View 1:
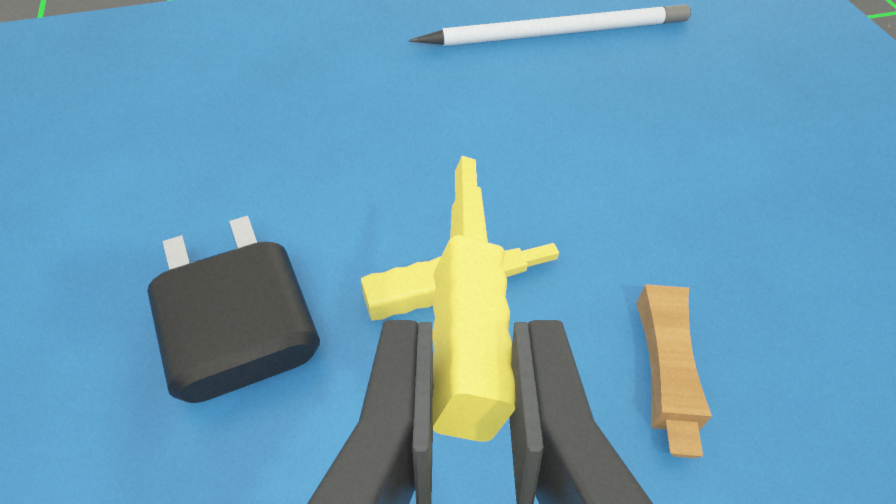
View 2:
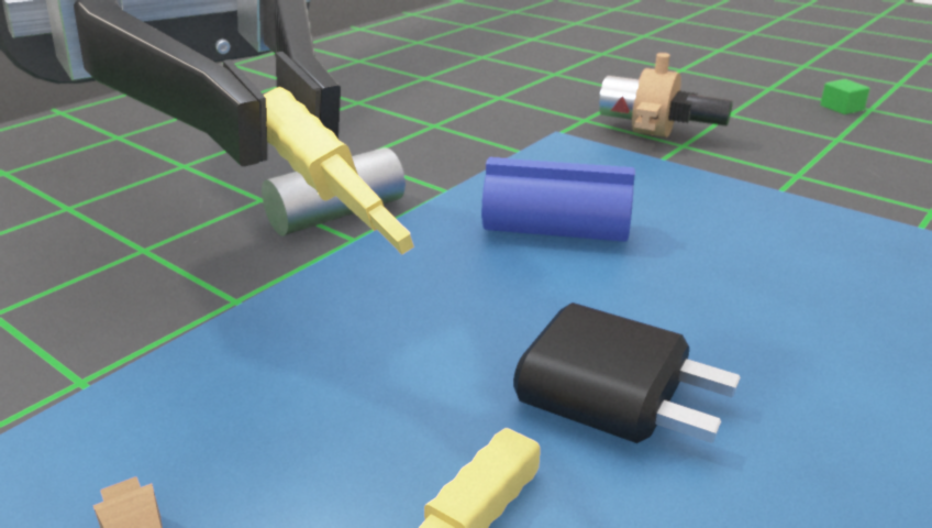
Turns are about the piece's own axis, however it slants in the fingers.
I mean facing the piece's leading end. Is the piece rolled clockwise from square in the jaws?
no

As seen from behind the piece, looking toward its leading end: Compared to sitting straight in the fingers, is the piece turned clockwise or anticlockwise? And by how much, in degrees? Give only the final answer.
clockwise, 19.7 degrees
